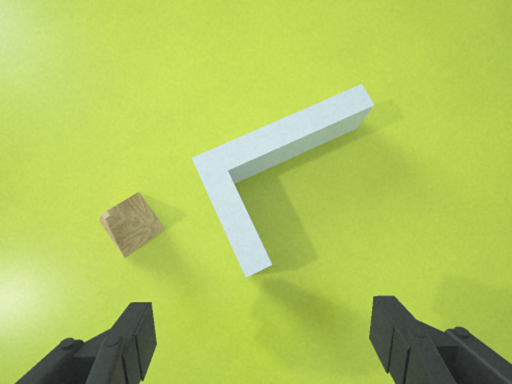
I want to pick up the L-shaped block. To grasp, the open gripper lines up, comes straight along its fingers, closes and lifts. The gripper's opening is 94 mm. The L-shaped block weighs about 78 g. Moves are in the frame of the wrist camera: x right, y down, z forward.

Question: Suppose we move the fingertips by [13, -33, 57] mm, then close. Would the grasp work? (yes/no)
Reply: yes

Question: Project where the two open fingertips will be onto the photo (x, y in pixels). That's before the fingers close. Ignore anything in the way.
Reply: [204, 230] and [358, 226]
